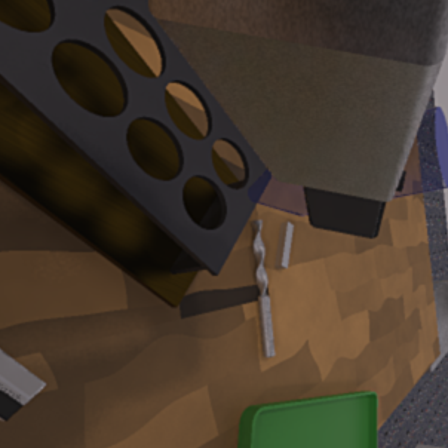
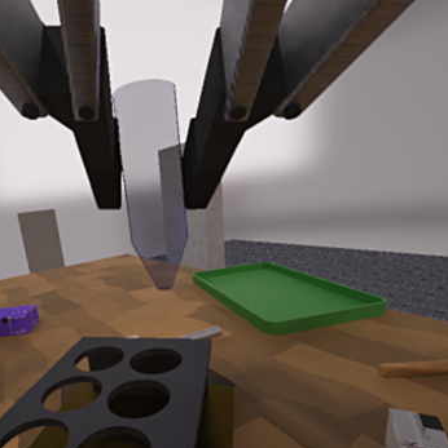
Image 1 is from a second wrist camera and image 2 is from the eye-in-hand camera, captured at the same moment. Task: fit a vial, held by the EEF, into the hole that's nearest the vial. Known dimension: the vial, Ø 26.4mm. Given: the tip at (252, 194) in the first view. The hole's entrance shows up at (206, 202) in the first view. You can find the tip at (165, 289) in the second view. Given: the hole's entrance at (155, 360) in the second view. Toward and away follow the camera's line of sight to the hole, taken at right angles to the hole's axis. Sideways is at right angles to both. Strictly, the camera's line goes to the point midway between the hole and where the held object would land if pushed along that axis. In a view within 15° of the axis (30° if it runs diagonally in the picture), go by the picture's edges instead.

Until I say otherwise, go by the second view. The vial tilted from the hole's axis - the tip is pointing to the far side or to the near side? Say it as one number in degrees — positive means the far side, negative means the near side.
-2
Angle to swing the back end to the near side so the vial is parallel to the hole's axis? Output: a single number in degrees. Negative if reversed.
2
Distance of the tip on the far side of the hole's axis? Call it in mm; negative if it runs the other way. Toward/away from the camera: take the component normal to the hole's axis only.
-6
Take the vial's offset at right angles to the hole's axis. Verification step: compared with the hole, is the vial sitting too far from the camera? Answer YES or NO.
NO
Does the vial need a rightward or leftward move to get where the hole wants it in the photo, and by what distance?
Leftward, 8 mm
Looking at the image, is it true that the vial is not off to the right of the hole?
No
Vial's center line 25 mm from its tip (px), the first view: (298, 183)
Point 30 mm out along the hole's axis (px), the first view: (248, 191)
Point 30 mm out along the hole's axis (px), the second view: (149, 307)
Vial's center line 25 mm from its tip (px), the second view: (159, 237)
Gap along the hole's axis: 41 mm
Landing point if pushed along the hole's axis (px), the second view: (172, 364)
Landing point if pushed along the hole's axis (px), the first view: (192, 210)
